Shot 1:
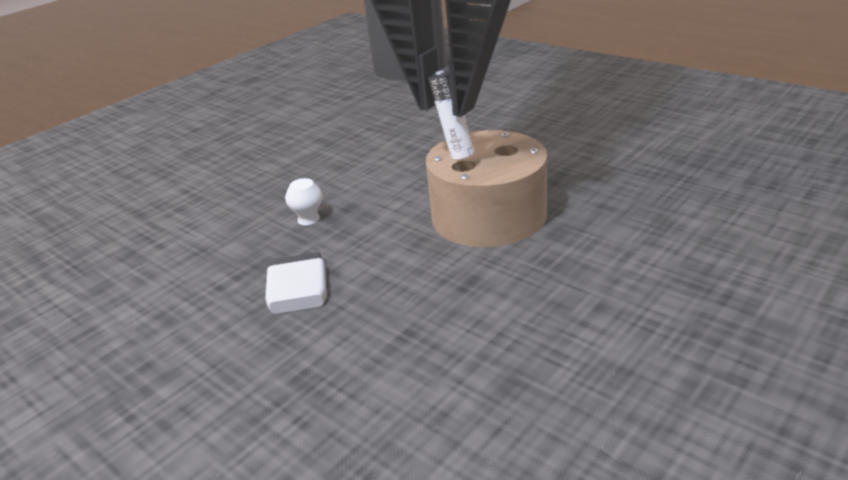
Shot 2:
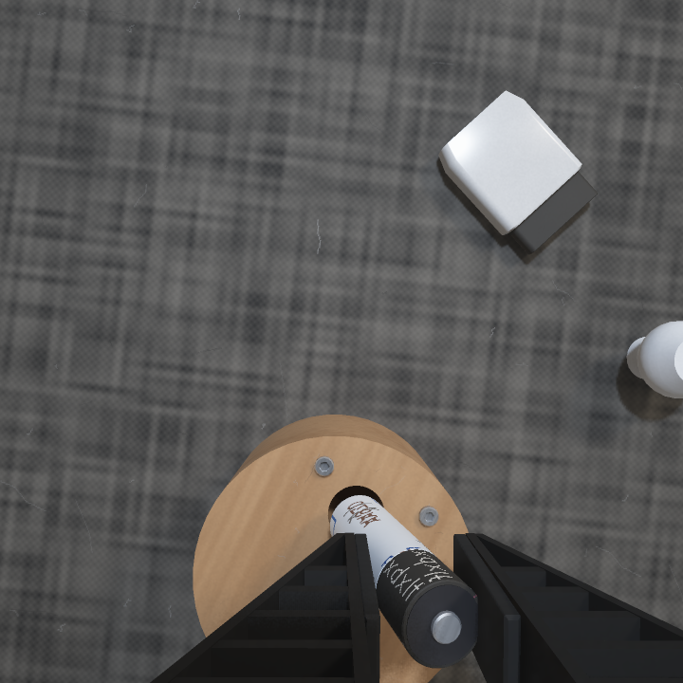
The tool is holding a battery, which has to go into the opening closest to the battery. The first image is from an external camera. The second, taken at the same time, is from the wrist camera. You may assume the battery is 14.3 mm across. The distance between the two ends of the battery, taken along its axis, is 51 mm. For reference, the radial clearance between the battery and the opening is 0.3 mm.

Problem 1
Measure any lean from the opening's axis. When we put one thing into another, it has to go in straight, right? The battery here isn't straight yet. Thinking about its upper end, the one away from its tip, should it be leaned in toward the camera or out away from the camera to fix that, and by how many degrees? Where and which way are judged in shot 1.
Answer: In toward the camera, 8 degrees.
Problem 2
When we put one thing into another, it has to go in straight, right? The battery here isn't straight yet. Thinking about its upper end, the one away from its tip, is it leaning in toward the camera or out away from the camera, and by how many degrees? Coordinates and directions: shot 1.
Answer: Out away from the camera, 8 degrees.
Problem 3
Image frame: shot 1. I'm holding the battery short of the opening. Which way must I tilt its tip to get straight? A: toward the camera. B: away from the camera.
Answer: B
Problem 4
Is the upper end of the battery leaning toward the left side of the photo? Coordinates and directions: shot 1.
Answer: Yes
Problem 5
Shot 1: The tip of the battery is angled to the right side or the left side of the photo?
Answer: It is angled to the right side.
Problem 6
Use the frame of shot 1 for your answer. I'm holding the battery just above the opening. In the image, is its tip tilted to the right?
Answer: Yes
